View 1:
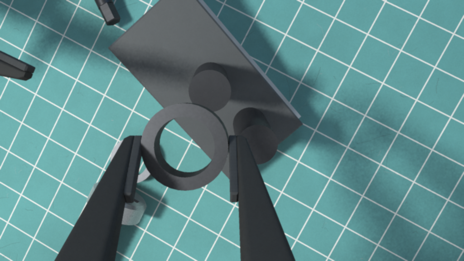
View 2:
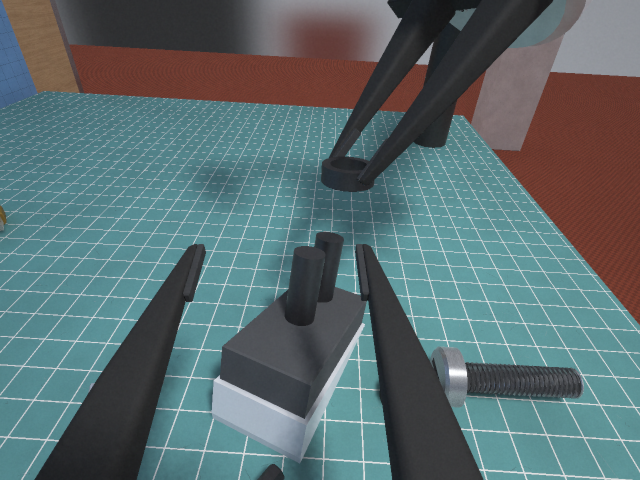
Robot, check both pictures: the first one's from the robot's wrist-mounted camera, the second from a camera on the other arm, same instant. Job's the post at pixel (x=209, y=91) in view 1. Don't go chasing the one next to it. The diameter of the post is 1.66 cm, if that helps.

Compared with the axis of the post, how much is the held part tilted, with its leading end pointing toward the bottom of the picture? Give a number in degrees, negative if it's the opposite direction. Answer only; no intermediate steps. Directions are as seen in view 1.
9
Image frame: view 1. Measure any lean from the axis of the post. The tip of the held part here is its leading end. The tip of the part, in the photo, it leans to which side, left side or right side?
right
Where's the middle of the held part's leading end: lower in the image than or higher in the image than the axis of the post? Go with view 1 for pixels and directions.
Lower
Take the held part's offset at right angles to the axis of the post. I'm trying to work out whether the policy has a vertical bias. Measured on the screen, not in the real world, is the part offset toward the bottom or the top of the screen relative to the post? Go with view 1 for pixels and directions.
Bottom
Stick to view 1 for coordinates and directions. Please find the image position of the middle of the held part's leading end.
[188, 143]
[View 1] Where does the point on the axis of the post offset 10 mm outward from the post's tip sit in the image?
[209, 95]
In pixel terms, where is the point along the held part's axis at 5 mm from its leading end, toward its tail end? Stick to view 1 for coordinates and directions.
[186, 145]
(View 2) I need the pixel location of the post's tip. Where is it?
[309, 252]
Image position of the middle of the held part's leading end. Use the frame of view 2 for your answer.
[347, 182]
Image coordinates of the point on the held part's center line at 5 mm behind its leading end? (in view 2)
[348, 172]
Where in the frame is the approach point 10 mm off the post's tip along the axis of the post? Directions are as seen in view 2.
[312, 234]
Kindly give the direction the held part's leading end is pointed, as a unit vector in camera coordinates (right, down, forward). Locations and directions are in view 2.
[-0.05, 0.87, 0.48]
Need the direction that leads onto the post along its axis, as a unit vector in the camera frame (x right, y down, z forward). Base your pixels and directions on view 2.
[-0.15, 0.92, 0.36]
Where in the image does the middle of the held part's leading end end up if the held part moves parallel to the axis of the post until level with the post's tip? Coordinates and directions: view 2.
[333, 256]
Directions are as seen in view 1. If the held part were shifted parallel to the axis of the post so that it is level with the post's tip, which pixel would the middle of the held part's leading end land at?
[194, 118]
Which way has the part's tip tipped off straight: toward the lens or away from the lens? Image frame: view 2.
Away from the lens, by 8°.
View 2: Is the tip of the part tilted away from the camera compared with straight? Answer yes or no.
yes
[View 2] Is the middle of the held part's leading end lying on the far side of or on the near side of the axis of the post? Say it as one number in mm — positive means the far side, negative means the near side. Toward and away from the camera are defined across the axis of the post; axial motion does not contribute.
-0.1
